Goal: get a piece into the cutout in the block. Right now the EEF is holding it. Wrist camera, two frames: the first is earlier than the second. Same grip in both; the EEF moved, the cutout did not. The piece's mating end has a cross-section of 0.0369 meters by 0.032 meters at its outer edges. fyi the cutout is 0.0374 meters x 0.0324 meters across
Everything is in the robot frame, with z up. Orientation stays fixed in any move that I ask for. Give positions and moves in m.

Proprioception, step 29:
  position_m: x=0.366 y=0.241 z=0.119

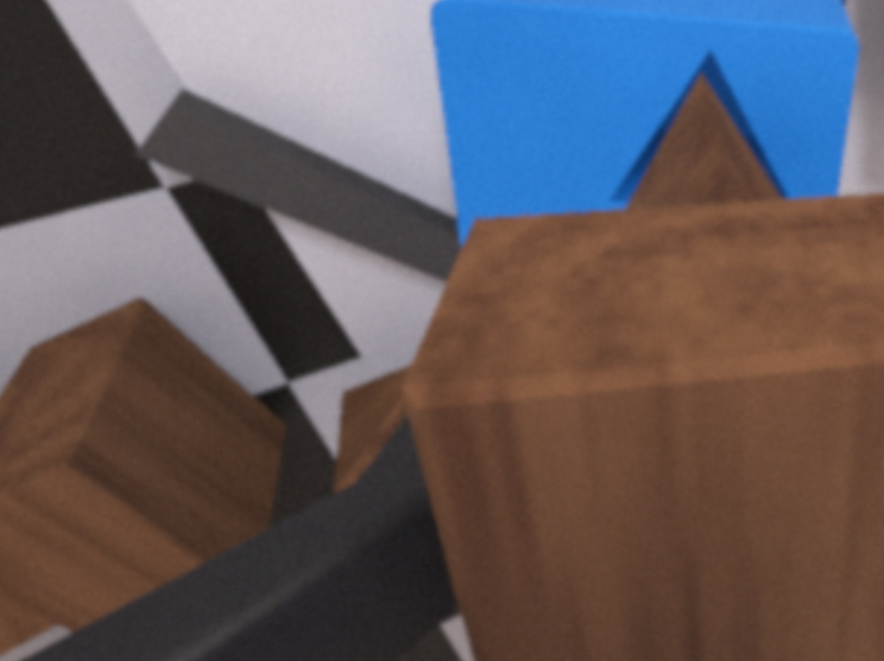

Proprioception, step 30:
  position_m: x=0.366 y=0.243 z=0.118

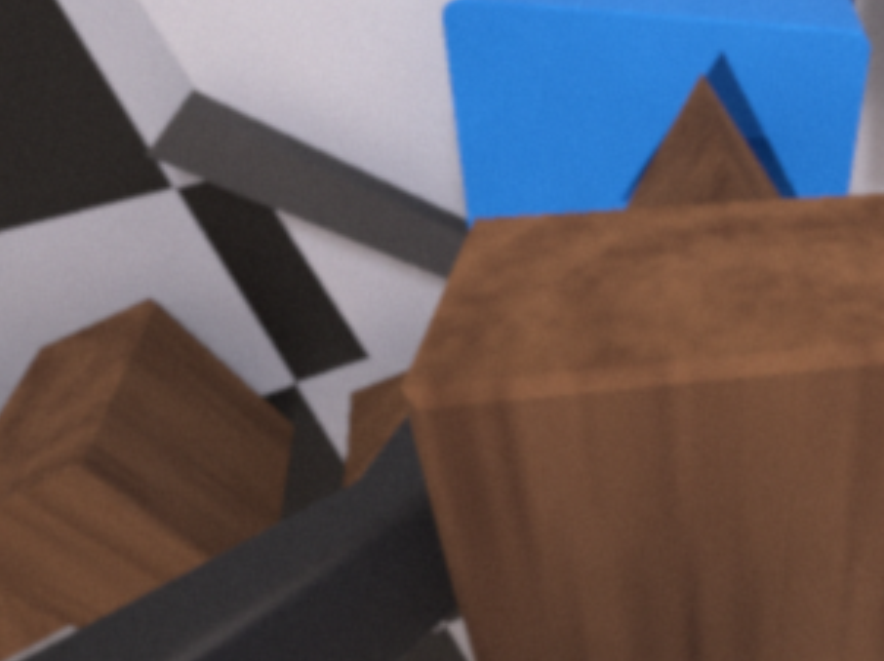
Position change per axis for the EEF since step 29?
x=0.000 y=0.002 z=-0.001
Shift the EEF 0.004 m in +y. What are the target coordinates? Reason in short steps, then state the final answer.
Now at x=0.366 y=0.243 z=0.118
Move by x=0.000 y=0.004 z=0.000
x: 0.366 + 0.000 = 0.366
y: 0.243 + 0.004 = 0.247
z: 0.118 + 0.000 = 0.118
Answer: x=0.366 y=0.247 z=0.118
